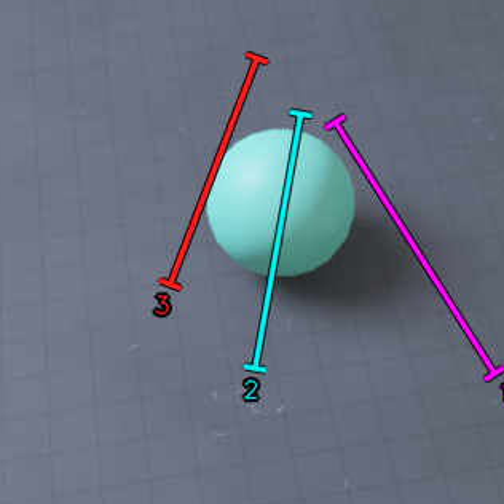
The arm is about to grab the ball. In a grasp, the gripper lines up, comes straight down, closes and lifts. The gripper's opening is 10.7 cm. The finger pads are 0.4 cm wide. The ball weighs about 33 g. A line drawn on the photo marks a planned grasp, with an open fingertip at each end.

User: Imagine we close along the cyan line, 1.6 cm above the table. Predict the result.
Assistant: It's held firmly, and lifts cleanly.
